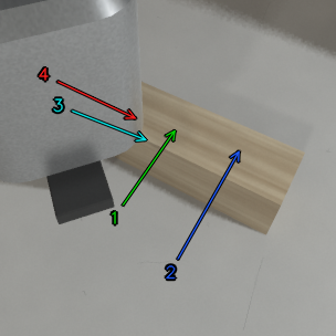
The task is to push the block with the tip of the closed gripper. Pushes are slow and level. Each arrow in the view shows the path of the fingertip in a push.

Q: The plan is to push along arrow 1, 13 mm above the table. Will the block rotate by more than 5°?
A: Yes
